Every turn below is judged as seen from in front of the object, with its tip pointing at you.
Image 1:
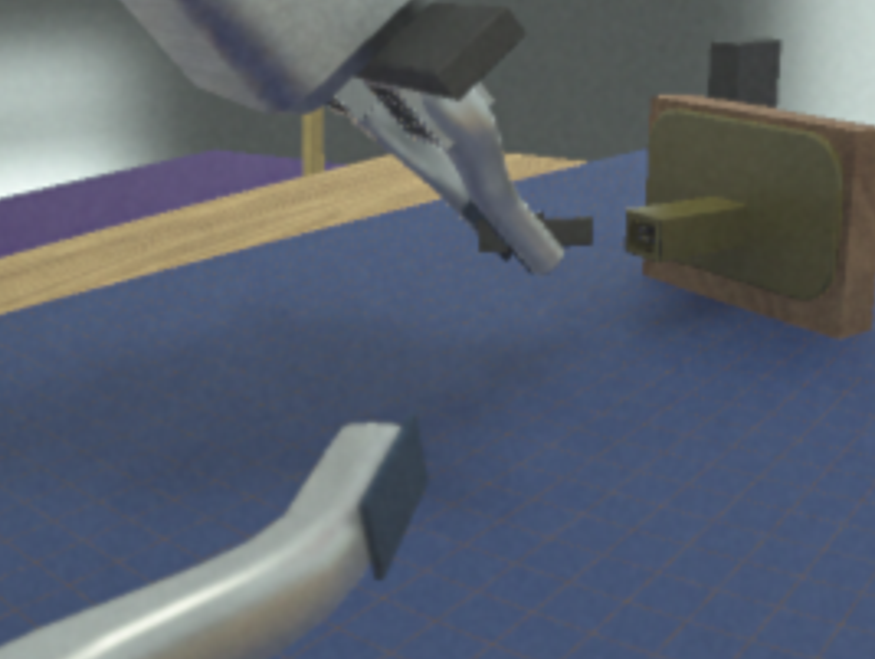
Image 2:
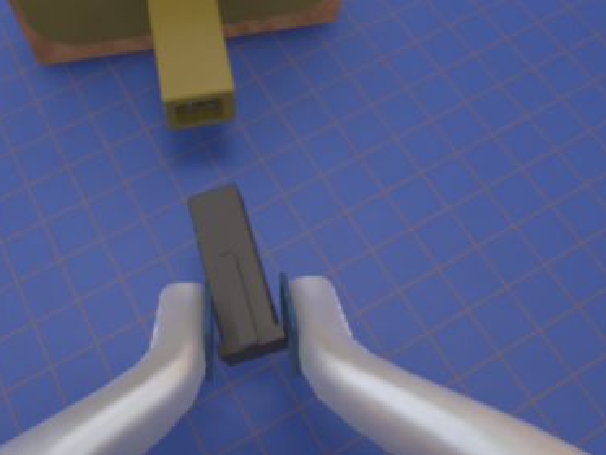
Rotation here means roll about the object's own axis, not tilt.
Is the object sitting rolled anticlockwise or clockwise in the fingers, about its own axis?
Clockwise
